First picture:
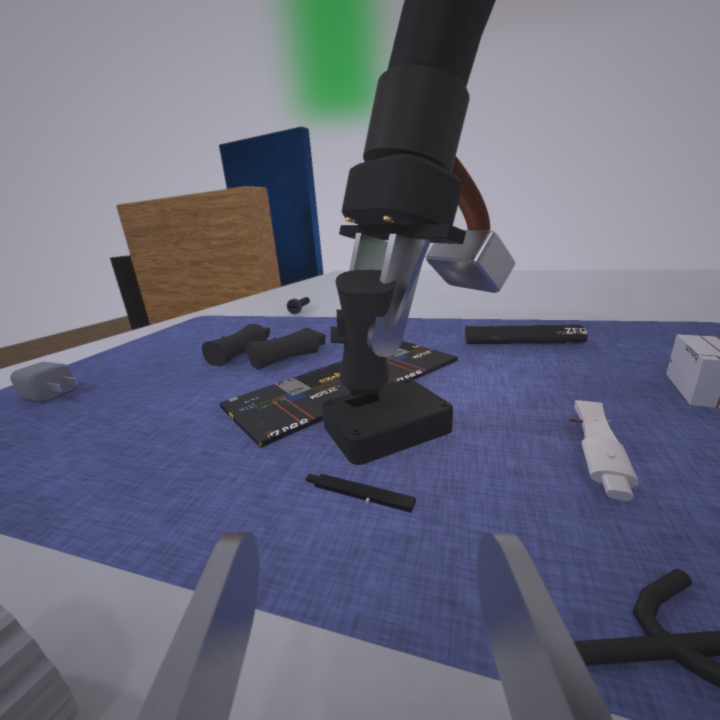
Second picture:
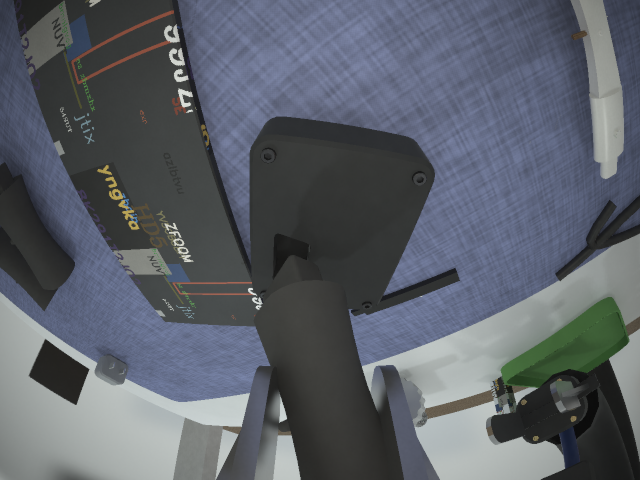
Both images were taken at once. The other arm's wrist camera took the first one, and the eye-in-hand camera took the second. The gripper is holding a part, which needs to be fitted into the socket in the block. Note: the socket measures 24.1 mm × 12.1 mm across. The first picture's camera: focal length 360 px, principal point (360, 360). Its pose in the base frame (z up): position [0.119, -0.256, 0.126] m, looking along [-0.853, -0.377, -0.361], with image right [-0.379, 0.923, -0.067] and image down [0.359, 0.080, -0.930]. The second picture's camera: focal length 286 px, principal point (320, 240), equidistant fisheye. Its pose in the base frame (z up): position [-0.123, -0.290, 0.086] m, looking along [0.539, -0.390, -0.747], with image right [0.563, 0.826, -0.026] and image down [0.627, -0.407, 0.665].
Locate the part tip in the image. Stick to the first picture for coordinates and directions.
(364, 388)

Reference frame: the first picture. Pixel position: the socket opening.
(363, 400)

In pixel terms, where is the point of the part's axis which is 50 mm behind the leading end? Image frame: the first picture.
(365, 323)

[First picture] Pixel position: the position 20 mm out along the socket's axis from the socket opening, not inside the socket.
(361, 371)

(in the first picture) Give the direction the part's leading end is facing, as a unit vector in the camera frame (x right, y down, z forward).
[0.00, 0.77, 0.64]

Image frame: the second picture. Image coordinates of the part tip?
(290, 279)

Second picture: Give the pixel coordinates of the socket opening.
(290, 261)

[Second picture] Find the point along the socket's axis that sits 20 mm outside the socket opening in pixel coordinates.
(284, 309)

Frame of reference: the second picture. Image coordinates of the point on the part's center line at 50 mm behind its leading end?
(336, 434)

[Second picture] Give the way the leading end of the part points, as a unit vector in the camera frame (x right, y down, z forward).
[-0.28, -0.72, 0.63]

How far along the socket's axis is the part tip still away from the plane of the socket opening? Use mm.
8 mm

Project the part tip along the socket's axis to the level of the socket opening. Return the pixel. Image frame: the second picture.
(292, 260)

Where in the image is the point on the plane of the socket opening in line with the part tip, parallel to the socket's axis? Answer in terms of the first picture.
(365, 400)

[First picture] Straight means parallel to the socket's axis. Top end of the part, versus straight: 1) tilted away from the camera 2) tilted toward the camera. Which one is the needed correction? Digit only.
1

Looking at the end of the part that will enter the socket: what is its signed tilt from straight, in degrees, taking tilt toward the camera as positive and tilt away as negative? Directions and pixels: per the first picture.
-18°

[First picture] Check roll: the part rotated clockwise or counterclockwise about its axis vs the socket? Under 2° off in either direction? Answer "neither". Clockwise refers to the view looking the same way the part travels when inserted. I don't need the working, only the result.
Clockwise

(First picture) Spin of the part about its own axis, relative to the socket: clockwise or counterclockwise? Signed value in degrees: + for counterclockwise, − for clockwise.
-21

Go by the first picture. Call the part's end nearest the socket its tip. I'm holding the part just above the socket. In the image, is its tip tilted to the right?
No

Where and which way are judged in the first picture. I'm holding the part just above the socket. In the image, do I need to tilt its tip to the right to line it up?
Yes

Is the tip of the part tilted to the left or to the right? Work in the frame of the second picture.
The tip is tilted to the left.

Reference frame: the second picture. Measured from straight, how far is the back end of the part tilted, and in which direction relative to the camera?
4°, away from the camera

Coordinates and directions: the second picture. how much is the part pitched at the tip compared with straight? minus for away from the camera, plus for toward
+4°
